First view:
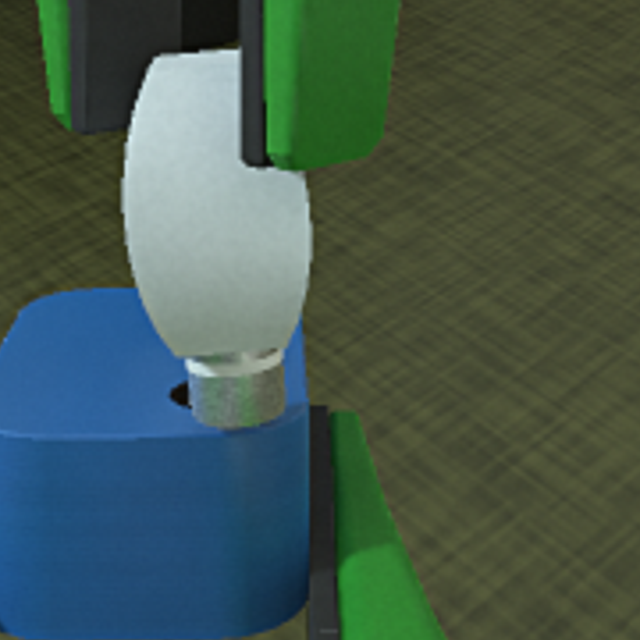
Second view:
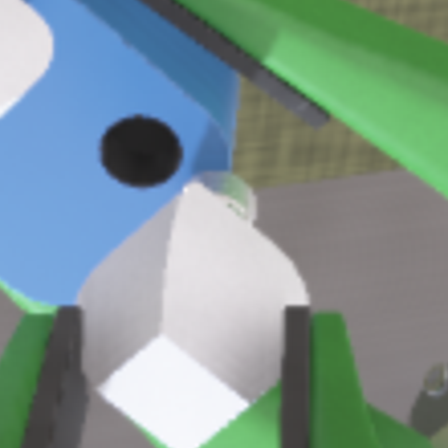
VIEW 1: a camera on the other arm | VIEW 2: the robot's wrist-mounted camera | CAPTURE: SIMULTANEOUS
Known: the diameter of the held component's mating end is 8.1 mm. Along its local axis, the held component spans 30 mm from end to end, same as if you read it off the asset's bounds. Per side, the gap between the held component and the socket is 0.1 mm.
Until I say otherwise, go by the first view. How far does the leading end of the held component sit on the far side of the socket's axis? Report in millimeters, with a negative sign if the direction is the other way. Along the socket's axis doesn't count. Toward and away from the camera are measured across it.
-9.2
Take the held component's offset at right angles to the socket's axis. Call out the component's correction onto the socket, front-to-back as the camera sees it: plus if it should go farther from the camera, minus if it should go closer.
+9.2 mm
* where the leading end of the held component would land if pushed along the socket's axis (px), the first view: (239, 431)
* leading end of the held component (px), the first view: (239, 411)
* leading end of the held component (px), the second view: (217, 201)
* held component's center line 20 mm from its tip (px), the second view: (189, 322)
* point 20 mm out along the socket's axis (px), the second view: (118, 259)
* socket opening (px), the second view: (140, 152)
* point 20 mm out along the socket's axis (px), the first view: (214, 179)
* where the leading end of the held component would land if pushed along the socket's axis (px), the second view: (218, 192)
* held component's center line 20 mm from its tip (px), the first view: (217, 181)
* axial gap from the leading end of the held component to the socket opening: 1.8 mm
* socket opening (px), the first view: (217, 393)
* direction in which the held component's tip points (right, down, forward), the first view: [0.09, 0.99, 0.14]
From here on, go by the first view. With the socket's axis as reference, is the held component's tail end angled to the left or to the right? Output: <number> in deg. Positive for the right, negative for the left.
-4.8
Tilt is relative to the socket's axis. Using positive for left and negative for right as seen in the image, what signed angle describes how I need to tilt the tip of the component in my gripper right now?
4.8°
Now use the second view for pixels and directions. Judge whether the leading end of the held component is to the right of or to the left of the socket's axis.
right
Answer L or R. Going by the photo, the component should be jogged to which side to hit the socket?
L
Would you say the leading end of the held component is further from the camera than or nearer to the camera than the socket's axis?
further
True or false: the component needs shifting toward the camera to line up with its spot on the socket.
True
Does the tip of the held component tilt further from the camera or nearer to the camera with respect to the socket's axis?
nearer
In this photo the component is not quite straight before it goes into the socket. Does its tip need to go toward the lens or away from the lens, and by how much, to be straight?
Away from the lens, 3.4°
